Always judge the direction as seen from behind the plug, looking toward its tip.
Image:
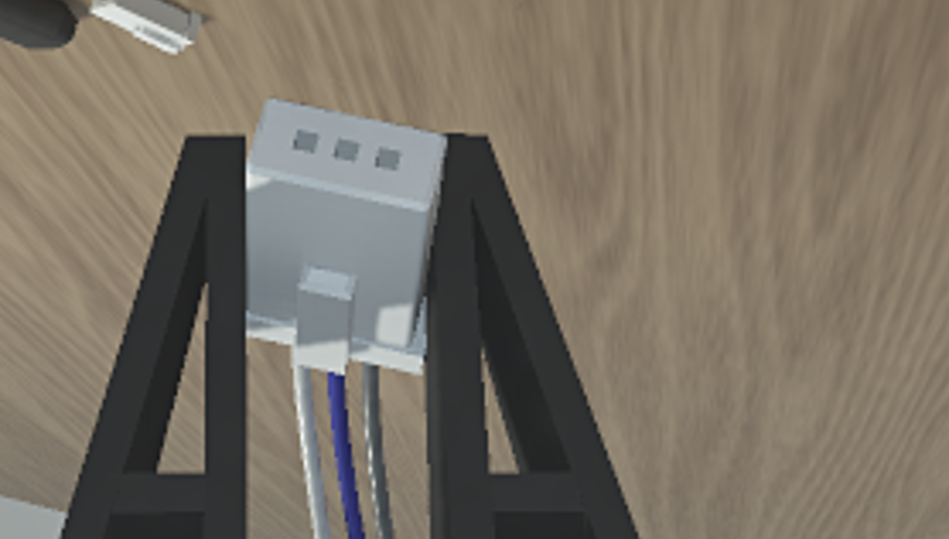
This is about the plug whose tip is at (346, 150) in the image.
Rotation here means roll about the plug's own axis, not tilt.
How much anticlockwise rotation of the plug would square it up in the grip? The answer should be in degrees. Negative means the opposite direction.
-14
